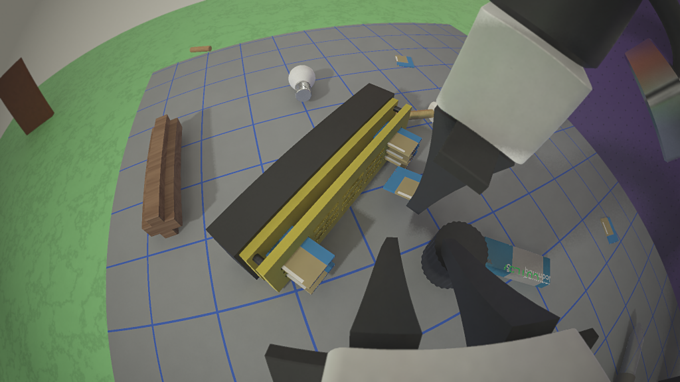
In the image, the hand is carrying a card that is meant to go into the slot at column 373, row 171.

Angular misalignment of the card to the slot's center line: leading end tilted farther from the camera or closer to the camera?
Farther
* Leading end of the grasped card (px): [390, 176]
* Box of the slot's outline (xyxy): [364, 160, 381, 183]
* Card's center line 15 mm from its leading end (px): [408, 184]
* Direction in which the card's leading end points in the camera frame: [-0.81, -0.37, 0.45]
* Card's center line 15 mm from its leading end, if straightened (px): [408, 186]
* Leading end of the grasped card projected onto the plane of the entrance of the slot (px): [374, 167]
